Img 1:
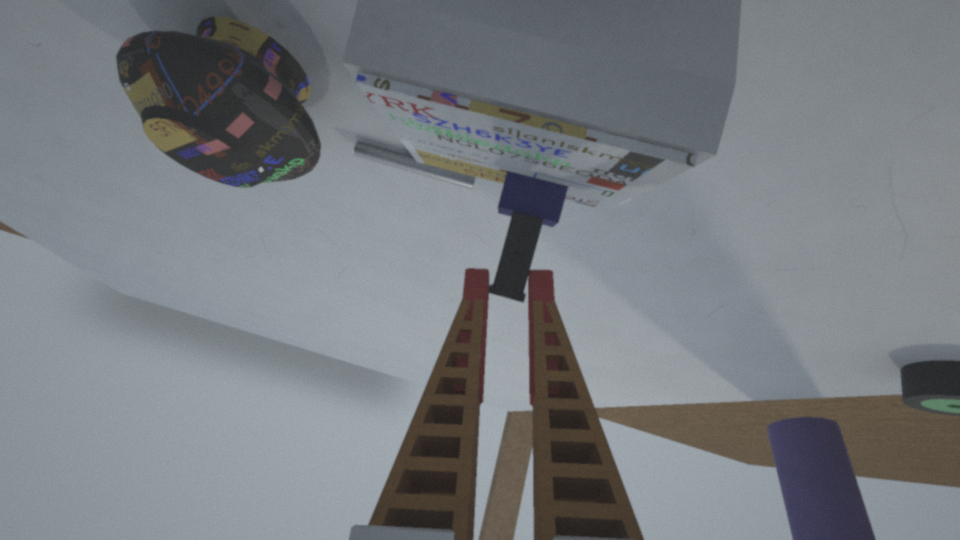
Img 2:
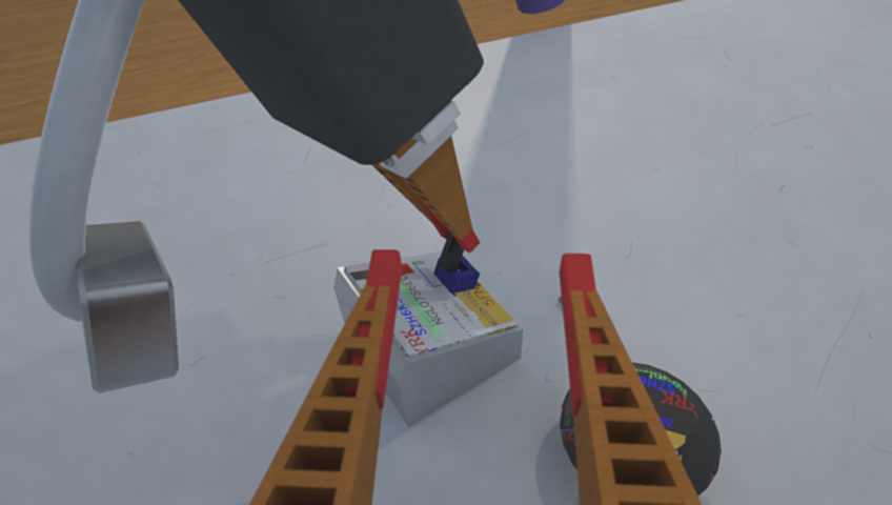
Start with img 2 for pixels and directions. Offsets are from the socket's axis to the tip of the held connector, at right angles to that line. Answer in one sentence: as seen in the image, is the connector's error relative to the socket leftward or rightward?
Its error is leftward.
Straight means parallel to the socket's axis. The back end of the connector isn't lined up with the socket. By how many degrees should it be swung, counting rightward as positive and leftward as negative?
-2.3°
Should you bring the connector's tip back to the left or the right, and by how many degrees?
The right, 2.3°
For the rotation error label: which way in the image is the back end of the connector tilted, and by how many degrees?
Right, 2.3°
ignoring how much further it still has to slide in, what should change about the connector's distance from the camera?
make it farther
